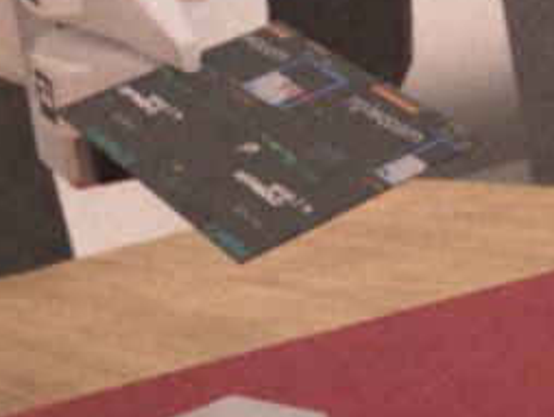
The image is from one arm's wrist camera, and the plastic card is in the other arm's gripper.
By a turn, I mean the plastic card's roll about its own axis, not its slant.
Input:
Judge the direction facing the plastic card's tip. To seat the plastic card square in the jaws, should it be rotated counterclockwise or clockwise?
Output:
clockwise
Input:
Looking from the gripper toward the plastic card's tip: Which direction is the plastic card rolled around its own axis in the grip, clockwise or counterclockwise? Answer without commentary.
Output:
clockwise
